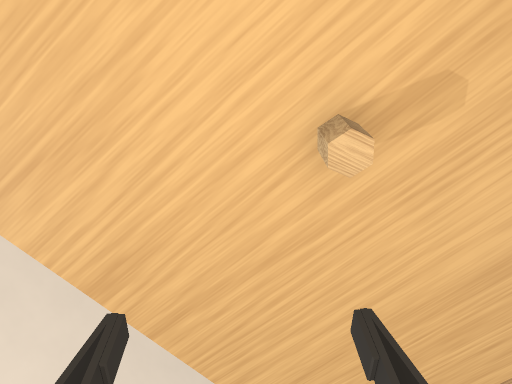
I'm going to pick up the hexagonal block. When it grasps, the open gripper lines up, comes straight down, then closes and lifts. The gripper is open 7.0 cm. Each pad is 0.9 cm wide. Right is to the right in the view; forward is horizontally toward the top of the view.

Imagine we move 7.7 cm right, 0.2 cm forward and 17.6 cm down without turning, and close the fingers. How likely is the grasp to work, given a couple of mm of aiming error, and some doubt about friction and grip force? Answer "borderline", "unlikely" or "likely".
likely

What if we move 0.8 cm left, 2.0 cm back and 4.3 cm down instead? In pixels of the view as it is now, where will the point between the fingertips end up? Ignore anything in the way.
(223, 280)

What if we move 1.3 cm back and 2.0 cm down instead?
(241, 307)

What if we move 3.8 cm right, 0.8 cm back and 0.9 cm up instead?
(368, 361)

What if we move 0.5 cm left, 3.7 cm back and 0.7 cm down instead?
(229, 382)

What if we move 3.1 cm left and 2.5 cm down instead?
(157, 273)

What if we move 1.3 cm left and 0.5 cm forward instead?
(197, 310)

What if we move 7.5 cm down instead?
(240, 207)
